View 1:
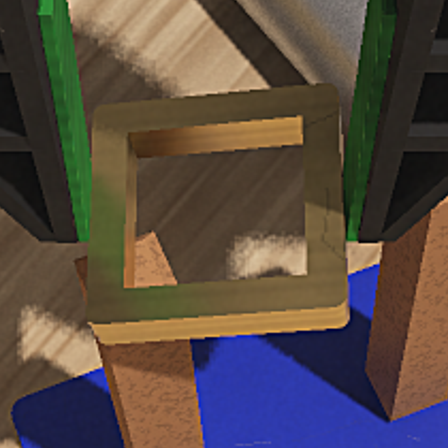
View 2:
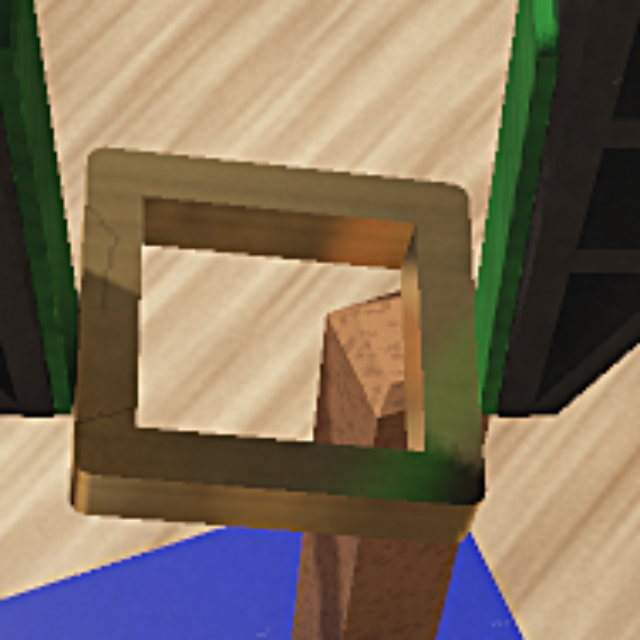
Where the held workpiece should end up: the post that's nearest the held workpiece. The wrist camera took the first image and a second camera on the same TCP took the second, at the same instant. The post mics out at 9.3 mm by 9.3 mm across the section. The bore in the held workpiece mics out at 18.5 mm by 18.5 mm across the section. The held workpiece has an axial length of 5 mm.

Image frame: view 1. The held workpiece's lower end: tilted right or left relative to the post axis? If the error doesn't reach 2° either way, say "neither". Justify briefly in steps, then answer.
Lower end at [221, 225]
10 mm back along its center line: [206, 174]
If it were straight, that would be at [217, 170]
The difference has a component of 11.5 px left
At about 10.12 px/mm, that's 11.5 / 10.12 = 1.1 mm
Its top leans asin(1.1 / 10) = 6° that way, so its lower end points right
=> Right
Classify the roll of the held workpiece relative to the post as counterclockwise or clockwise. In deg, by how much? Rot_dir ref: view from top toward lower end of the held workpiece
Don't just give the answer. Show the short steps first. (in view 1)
Across its lower end, its midline runs from [100, 235] to [345, 215]
Matched to the post, that would run from [107, 275] to [334, 176]
So it's rolled about 22° clockwise
=> Clockwise, 22°
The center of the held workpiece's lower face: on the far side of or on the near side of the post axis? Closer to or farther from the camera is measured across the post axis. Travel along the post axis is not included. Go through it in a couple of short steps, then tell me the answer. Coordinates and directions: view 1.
View 1: lower end at [221, 225], post at [127, 273]
View 2: lower end at [270, 366], post at [414, 333]
Let g be the gap along the axis, d the offset away from view 1's camera, and s the offset to the right in view 1
s ≈ 10.6 mm
In view 1 it looks 2.9 mm out along the axis: 0.52 g + 0.85 d - 0.06 s = 2.9
In view 2 it looks -3.7 mm out along the axis: 0.59 g - 0.77 d - 0.24 s = -3.7
Solving: g = 1.9 mm, d = 3.0 mm
=> Far side
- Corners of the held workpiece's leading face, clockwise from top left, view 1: [103, 131], [340, 109], [350, 328], [96, 346]
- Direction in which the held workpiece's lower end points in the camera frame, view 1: [0.15, 0.35, 0.93]
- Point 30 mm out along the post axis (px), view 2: [470, 17]
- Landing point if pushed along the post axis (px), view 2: [269, 383]
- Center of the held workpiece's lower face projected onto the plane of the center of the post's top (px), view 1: [222, 235]
